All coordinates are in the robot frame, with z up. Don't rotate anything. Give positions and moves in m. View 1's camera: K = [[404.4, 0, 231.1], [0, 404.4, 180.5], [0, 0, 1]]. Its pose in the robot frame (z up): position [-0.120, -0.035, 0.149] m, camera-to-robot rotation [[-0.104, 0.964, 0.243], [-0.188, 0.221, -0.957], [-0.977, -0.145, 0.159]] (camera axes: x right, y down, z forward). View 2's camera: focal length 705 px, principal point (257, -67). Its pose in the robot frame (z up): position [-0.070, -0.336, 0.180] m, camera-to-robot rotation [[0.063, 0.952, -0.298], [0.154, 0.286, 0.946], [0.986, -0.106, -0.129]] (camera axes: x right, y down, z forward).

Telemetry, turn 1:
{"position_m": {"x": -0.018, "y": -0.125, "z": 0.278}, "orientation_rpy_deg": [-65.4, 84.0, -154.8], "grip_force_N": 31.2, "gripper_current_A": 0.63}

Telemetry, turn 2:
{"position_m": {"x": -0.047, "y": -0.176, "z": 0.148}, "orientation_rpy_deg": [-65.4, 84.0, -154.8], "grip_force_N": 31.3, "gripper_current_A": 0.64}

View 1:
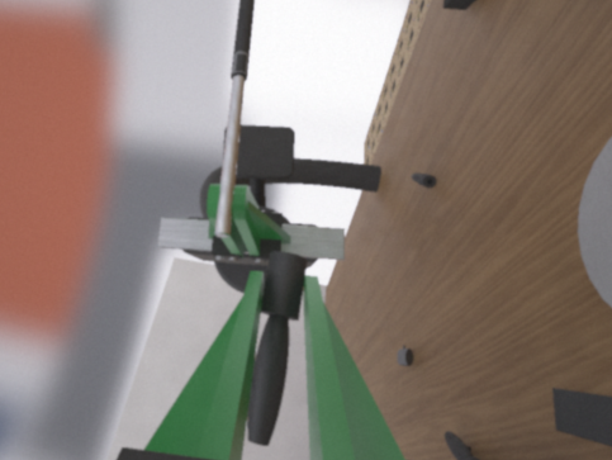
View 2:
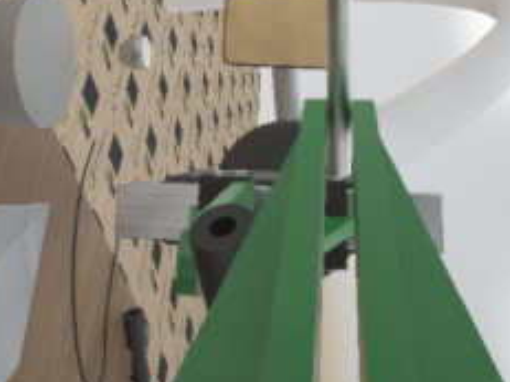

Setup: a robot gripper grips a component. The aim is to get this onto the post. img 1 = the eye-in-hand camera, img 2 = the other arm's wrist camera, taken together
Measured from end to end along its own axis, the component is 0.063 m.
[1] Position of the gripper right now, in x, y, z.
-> {"x": -0.047, "y": -0.176, "z": 0.148}
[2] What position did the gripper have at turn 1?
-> {"x": -0.018, "y": -0.125, "z": 0.278}
